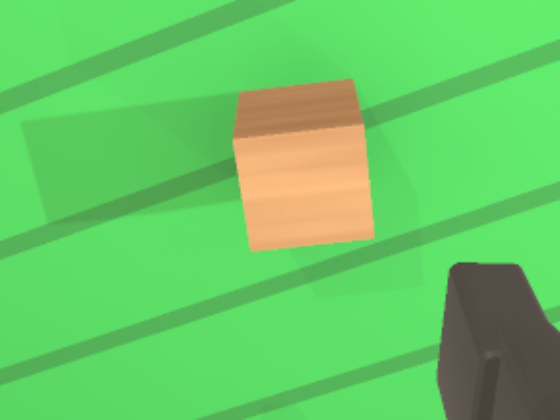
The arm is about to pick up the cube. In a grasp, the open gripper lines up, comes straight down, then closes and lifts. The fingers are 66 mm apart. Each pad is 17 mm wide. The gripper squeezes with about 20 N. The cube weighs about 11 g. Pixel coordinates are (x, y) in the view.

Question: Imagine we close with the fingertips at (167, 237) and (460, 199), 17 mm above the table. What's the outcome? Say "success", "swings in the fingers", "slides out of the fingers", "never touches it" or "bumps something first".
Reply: success
